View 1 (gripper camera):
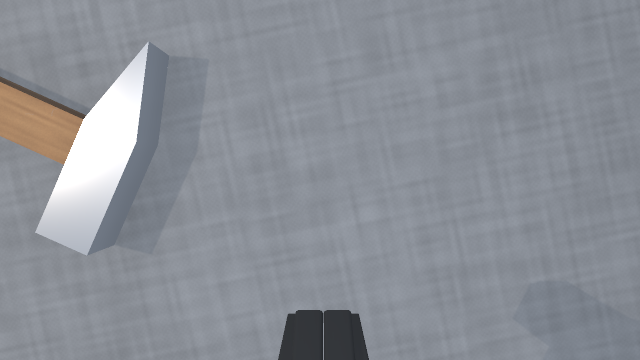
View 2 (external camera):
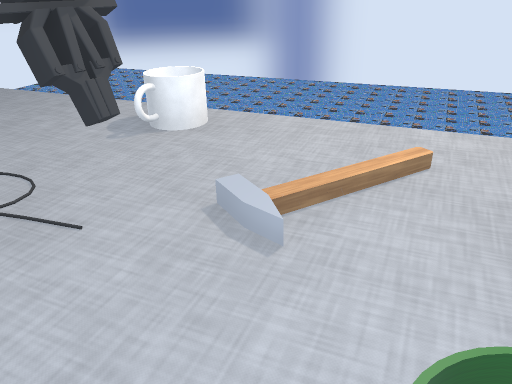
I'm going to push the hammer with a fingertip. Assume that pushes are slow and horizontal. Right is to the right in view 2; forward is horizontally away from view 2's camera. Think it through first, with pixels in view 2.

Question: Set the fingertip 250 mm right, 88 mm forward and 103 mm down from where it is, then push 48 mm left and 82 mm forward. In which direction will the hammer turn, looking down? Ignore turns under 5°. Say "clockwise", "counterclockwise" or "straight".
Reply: Center of mass: [262, 200]
Path: [405, 191] to [341, 160]
Looking along the push, its line passes 134 mm right of the center of mass.
Pushing on the right turns it counterclockwise.
Answer: counterclockwise
